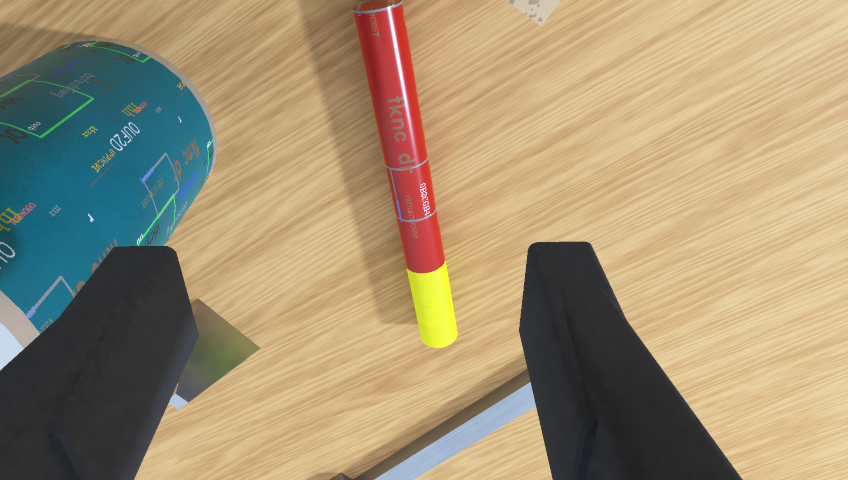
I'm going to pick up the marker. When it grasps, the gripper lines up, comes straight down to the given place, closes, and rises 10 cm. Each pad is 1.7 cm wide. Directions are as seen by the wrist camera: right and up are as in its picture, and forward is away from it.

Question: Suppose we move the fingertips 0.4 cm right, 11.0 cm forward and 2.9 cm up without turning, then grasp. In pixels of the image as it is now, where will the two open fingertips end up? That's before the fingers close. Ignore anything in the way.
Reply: (324, 182) and (480, 181)

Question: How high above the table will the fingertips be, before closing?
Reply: 2.0 cm

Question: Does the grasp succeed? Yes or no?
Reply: No

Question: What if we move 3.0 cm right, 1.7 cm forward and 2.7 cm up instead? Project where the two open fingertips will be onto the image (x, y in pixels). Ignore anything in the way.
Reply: (376, 145) and (661, 143)

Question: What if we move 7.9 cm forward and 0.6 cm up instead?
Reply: (294, 248) and (478, 246)

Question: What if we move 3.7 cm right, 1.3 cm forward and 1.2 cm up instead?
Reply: (412, 224) and (705, 221)

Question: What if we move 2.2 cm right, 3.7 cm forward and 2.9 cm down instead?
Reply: (349, 407) and (590, 404)
